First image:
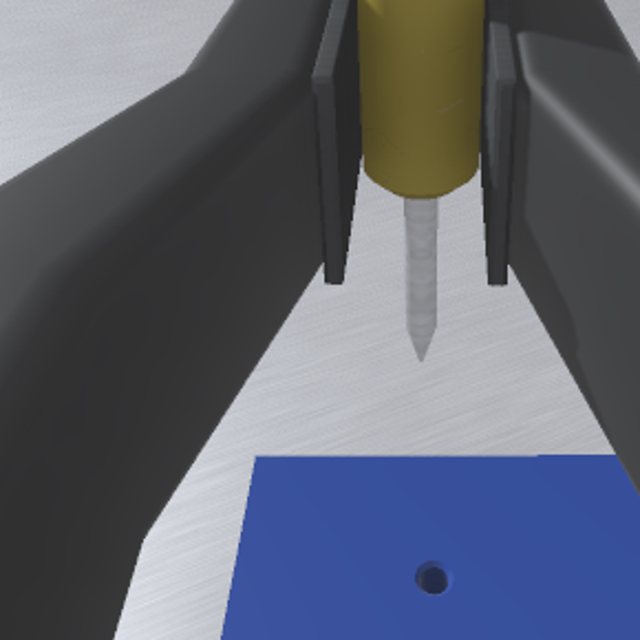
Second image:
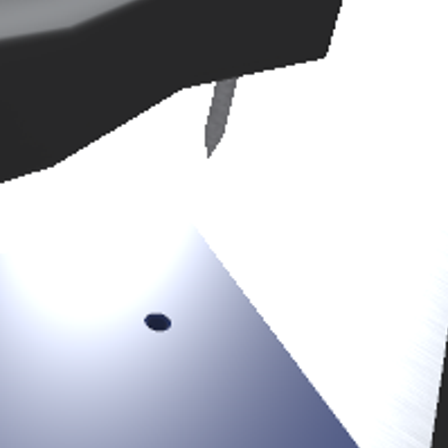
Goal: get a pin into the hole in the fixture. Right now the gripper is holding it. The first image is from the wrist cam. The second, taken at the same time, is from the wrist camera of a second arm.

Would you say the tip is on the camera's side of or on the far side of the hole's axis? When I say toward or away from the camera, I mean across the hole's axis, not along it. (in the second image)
Far side
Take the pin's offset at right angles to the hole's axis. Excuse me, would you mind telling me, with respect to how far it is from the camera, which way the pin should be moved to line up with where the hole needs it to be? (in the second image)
Nearer the camera
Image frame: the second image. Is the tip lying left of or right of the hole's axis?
Right
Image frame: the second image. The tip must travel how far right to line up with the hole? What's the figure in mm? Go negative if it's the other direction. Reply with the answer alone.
-2.0
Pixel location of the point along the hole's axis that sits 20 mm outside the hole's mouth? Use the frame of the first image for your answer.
(435, 478)
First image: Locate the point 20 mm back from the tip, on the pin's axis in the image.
(421, 228)
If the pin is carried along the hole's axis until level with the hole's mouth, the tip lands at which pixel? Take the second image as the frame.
(170, 312)
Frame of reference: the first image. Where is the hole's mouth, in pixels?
(434, 577)
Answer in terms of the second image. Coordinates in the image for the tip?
(208, 158)
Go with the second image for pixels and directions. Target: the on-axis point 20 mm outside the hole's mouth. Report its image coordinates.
(176, 241)
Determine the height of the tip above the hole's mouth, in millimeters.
36.8
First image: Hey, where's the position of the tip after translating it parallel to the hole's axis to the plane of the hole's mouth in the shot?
(421, 553)
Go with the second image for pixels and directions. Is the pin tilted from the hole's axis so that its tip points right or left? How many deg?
0°
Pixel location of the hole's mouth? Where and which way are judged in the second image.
(157, 322)
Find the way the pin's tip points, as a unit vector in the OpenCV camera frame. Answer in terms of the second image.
[-0.08, 0.64, 0.77]
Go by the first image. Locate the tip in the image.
(421, 360)
